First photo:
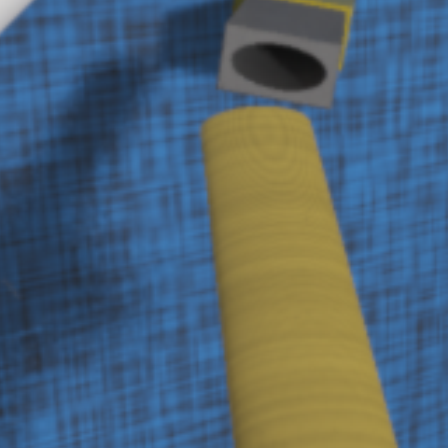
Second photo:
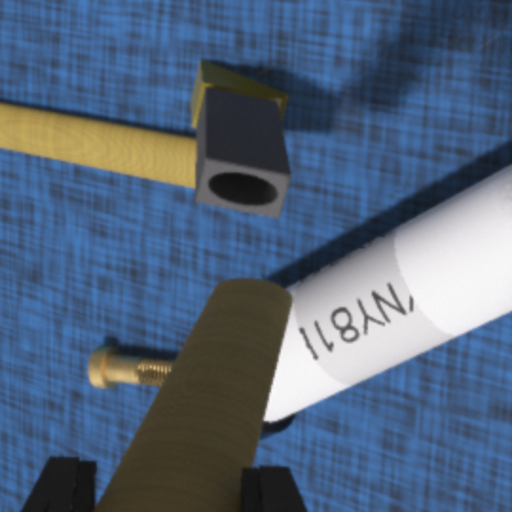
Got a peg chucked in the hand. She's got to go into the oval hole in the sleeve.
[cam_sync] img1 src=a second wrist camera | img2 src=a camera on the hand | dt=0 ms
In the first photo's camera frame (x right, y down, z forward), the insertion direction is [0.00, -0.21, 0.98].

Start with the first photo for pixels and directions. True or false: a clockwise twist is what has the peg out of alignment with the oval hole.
False
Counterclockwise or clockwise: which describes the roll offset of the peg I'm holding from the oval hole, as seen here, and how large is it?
Counterclockwise, 10°.
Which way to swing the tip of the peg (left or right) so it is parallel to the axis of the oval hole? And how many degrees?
10° right
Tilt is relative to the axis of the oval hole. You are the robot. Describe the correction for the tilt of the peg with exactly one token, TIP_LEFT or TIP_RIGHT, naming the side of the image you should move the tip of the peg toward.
TIP_RIGHT
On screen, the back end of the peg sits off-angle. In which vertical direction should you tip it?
Up
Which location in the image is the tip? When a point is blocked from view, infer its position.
(255, 124)
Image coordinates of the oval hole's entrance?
(278, 67)
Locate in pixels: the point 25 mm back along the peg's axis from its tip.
(274, 227)
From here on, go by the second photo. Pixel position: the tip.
(253, 294)
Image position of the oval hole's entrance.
(243, 189)
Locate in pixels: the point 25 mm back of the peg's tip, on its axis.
(237, 336)
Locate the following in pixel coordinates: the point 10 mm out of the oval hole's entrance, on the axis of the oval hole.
(244, 210)
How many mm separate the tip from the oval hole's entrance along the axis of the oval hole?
43 mm
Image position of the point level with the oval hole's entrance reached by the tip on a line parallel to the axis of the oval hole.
(244, 188)
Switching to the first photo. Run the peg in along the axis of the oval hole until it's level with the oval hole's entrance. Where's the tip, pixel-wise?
(277, 68)
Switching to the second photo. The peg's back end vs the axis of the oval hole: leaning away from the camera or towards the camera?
towards
